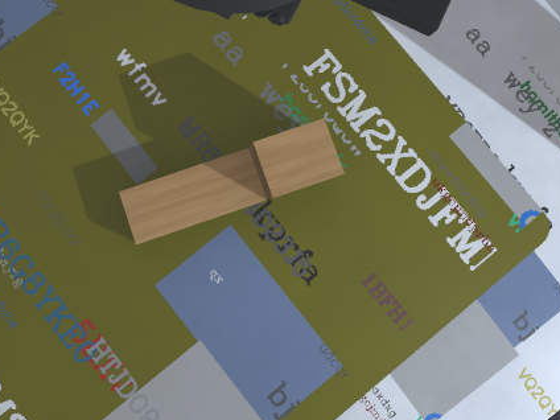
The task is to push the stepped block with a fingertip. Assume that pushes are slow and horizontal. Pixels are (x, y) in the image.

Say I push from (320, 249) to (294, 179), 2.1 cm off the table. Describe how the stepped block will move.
It slides, and turns counterclockwise by about 20° (seen from above).
